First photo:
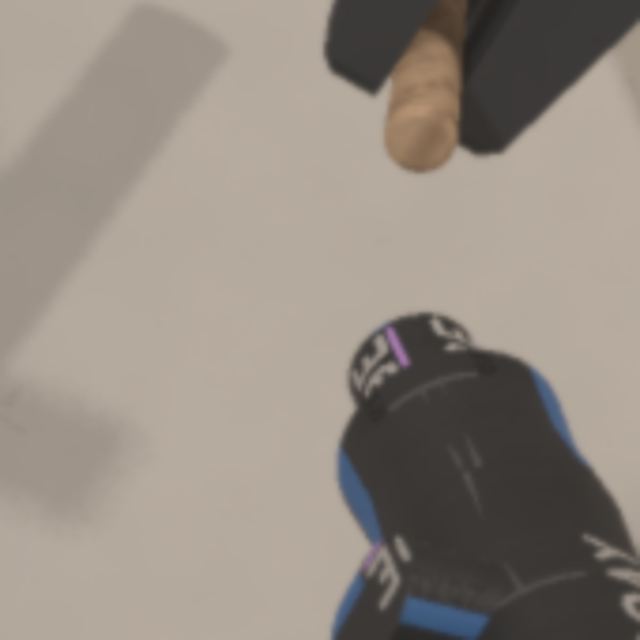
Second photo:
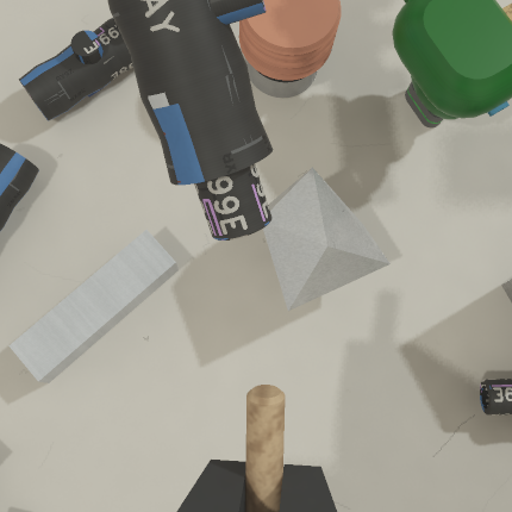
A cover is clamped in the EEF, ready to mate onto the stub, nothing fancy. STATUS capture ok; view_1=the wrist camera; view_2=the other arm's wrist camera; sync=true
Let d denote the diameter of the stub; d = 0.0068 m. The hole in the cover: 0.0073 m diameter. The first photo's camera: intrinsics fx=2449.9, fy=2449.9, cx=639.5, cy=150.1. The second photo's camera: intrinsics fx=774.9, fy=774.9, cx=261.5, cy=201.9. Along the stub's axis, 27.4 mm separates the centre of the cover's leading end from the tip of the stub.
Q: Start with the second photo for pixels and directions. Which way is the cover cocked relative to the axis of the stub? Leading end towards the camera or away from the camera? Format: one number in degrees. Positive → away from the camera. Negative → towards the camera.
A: 2
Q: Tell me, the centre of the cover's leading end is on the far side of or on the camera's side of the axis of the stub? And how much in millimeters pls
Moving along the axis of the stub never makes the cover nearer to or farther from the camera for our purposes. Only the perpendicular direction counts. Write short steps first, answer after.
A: The second photo: leading end at (242, 228), stub at (266, 391)
The first photo: leading end at (412, 368), stub at (419, 142)
Let g be the gap along the axis, d the offset away from the second photo's camera, and s the offset to the right in the second photo
s ≈ -4.6 mm
In the second photo it looks 28.1 mm out along the axis: 0.89 g + 0.46 d + 0.01 s = 28.1
In the first photo it looks 18.9 mm out along the axis: 0.37 g + 0.87 d - 0.32 s = 18.9
Solving: g = 27.3 mm, d = 8.4 mm
So: 8.4 mm to the far side
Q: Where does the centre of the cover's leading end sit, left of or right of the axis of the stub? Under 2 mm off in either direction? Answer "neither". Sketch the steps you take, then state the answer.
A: Leading end at (242, 228), stub at (266, 391)
Gap along the axis ≈ 27.4 mm
Pushed straight on, it lands at (241, 369)
Its miss has a component of 25.3 px left
Scale that way ≈ 5.52 px/mm
Offset = 25.3 / 5.52 = 4.6 mm
So: Left
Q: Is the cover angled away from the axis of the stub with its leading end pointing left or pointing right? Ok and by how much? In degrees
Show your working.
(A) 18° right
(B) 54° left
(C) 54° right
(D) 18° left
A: Leading end at (242, 228)
30 mm back along its center line: (188, 65)
If it were straight, that would be at (244, 56)
The difference has a component of 55.5 px left
At about 5.94 px/mm, that's 55.5 / 5.94 = 9.3 mm
Its rear end leans asin(9.3 / 30) = 18° that way, so its leading end points right
So: A
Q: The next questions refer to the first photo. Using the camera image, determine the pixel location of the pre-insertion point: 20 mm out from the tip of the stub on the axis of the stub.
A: (410, 229)
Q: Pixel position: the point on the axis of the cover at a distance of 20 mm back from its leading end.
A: (479, 506)
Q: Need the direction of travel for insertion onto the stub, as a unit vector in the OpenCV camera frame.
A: [-0.04, -0.37, 0.93]
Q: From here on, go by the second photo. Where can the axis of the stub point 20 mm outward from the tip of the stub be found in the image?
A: (268, 283)
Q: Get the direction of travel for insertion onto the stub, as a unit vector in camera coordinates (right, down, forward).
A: [-0.02, 0.97, 0.24]
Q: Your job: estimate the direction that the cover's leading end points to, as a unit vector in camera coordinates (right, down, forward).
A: [0.30, 0.92, 0.26]
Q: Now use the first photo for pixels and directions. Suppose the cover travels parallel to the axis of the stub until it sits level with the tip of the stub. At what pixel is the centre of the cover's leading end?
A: (425, 236)
